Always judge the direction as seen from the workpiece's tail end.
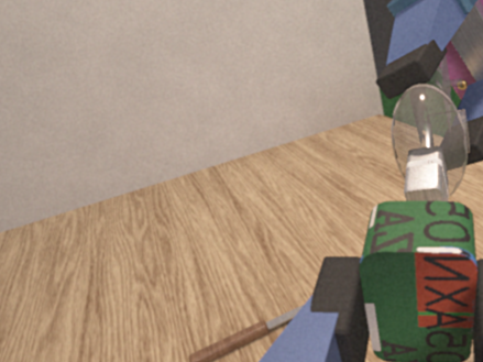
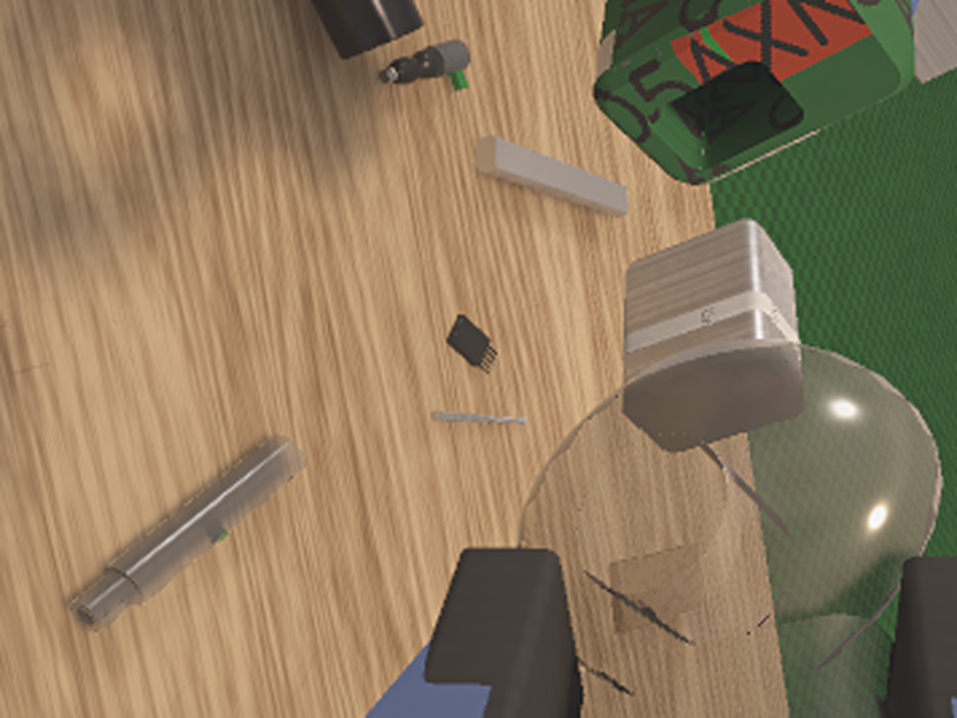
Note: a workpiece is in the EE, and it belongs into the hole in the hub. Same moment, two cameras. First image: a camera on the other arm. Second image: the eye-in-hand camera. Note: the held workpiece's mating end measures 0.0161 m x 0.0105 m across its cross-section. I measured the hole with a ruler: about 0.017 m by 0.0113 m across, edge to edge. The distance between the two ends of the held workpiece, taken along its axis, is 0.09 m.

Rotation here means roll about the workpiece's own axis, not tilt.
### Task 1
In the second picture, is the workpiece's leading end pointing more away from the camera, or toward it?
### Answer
Away
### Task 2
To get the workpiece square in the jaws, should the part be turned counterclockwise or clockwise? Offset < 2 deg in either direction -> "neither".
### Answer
Clockwise
